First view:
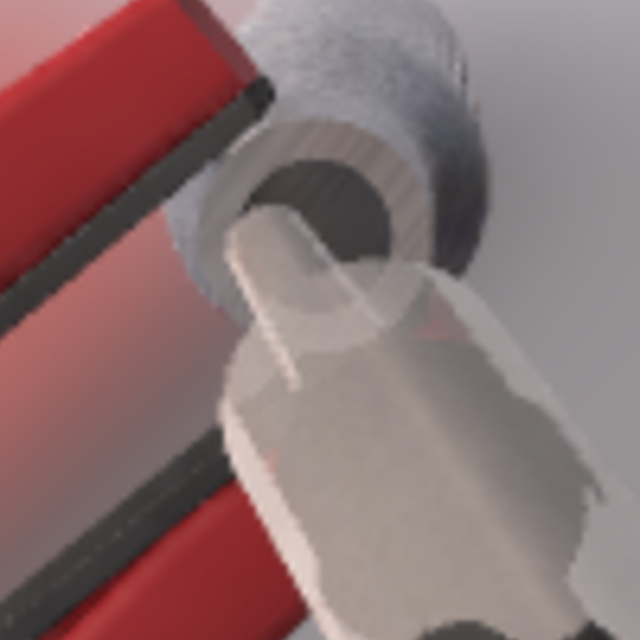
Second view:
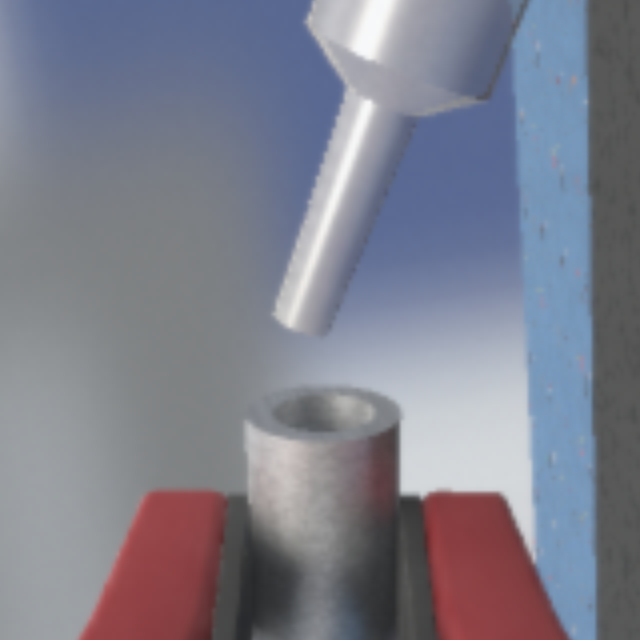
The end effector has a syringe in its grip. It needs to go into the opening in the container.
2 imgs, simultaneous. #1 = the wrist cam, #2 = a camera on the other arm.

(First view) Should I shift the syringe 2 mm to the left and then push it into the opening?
No. That move goes the wrong way. Swing the syringe's tail end 15° to the left and 14° toward the top of the picture, pivoting on its tip. Move the syringe 2 mm to the right. Then slide it straight in.
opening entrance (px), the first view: (315, 236)
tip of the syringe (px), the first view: (268, 245)
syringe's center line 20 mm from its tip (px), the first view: (364, 393)
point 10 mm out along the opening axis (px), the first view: (310, 257)
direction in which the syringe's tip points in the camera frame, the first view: [-0.26, -0.46, 0.85]
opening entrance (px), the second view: (323, 412)
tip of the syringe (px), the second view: (300, 324)
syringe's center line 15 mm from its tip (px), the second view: (369, 139)
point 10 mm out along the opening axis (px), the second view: (322, 293)
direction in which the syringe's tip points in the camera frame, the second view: [-0.35, 0.82, 0.44]
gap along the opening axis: 8 mm
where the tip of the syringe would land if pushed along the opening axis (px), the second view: (302, 419)
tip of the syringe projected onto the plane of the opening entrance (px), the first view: (273, 228)
